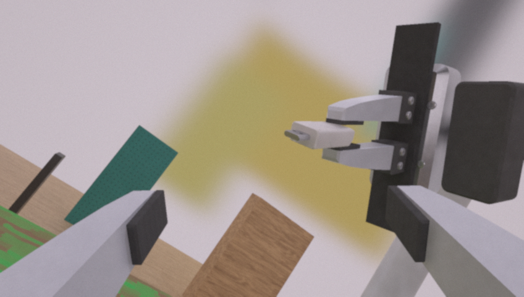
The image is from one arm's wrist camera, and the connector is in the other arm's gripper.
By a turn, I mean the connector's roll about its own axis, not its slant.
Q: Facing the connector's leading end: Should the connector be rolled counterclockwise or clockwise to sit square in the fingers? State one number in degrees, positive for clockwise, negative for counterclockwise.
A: -8
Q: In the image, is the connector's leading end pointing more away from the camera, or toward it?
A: Toward
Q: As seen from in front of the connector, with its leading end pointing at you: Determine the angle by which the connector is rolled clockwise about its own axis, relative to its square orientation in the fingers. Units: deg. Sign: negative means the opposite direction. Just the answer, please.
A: +8
